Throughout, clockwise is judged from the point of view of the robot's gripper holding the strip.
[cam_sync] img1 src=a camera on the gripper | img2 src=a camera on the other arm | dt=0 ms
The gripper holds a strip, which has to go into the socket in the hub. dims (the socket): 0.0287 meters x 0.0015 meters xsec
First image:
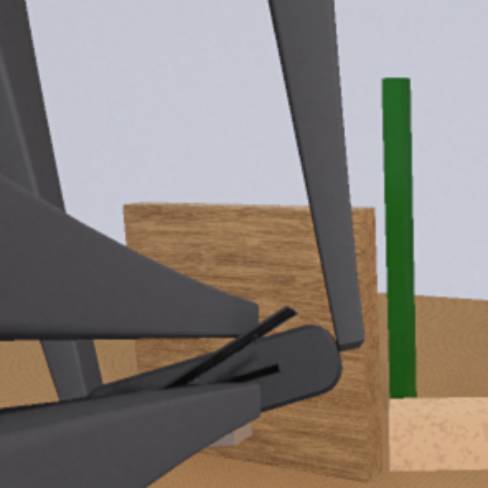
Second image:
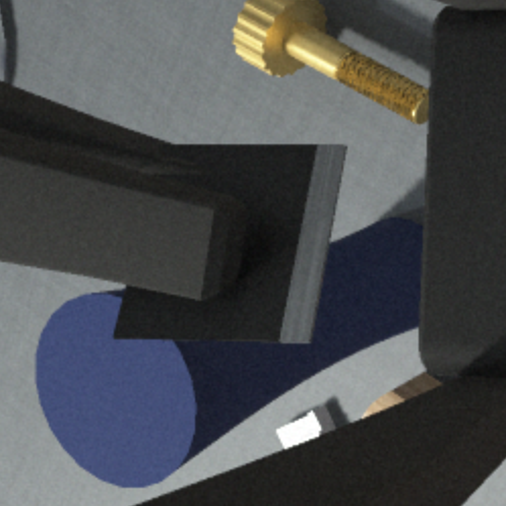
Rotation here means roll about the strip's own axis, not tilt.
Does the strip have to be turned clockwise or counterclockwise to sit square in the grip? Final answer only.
clockwise
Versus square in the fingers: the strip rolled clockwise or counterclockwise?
counterclockwise
